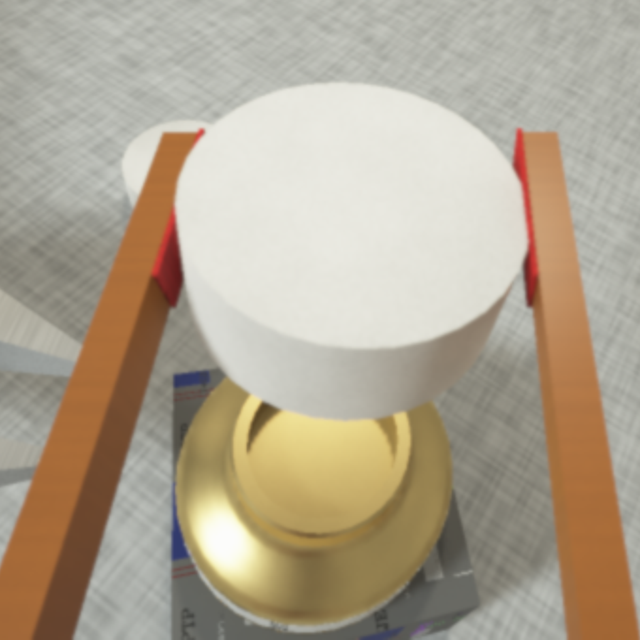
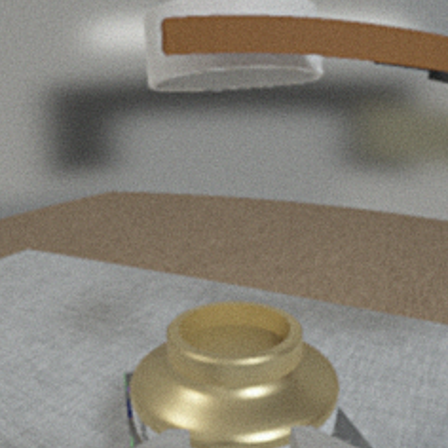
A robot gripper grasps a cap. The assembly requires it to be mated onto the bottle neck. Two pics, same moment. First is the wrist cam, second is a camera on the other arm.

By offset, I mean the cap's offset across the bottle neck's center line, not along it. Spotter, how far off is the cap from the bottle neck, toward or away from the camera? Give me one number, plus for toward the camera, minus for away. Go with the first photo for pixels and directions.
+1 mm
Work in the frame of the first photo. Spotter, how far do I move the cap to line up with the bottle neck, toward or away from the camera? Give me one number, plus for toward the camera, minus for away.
-1 mm
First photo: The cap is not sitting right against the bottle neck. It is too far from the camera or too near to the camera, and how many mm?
Too near to the camera, by 1 mm.
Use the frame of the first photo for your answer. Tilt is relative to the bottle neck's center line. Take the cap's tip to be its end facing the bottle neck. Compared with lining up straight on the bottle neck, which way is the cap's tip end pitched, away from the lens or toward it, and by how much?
Toward the lens, 3.4°
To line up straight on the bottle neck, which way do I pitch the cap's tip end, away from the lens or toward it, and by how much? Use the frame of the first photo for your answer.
Away from the lens, 3.4°
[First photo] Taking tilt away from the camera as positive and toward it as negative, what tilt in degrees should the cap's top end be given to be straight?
-3.4°
